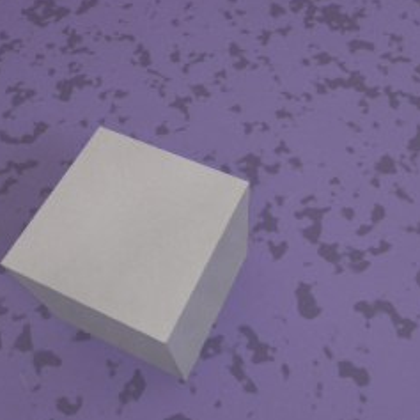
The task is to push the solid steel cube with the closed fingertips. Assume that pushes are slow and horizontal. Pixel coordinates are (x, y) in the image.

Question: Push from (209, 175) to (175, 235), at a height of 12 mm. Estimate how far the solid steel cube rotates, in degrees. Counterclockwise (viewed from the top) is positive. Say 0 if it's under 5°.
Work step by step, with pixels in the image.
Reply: In the image, it goes mostly down.
The center of mass is at (144, 257). Projected to the push's height, it's at (150, 272).
The push's line passes through the center of mass.
Pushing down, through the center of mass, slides it with almost no turn.
Answer: 0
